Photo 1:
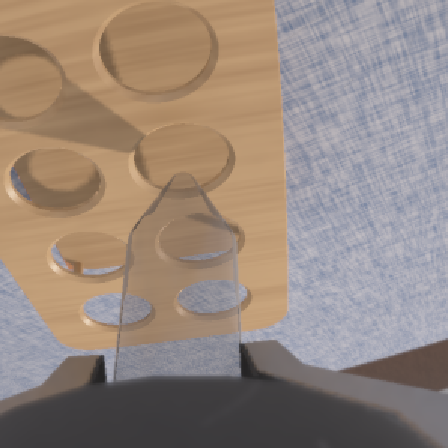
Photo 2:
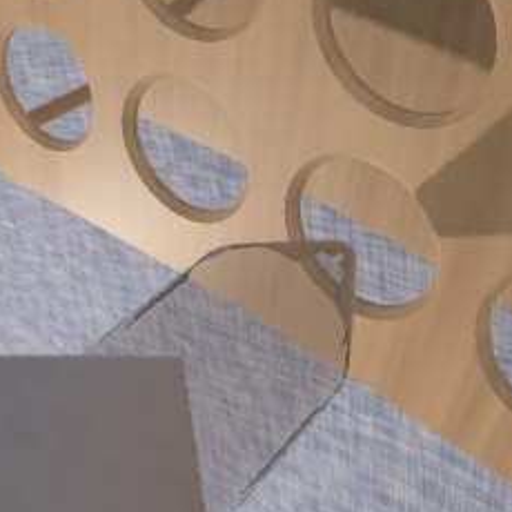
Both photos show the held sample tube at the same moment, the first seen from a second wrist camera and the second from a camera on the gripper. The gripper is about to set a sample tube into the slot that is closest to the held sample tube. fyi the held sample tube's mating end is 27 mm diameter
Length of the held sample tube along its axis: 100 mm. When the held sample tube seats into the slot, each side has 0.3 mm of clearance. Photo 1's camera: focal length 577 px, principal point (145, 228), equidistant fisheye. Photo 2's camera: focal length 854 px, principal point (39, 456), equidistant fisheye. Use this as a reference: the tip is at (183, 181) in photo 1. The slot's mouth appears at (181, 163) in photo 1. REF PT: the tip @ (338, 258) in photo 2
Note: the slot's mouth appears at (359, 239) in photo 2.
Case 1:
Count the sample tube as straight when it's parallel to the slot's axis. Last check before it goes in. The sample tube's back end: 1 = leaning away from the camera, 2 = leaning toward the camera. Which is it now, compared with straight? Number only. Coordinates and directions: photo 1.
2
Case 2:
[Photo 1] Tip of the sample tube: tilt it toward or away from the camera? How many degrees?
Toward, 5°
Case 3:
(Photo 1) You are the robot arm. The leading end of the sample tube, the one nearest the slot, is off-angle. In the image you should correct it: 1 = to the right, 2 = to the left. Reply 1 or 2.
2
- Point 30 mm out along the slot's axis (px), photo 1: (189, 247)
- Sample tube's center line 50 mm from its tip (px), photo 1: (179, 334)
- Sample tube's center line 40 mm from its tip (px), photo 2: (202, 391)
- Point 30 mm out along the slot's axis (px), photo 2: (254, 326)
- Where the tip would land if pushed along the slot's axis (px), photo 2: (360, 239)
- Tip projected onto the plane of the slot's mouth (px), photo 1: (181, 162)
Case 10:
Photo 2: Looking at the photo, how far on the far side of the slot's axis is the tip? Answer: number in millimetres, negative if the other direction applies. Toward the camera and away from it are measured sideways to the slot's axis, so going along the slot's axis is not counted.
-0.1
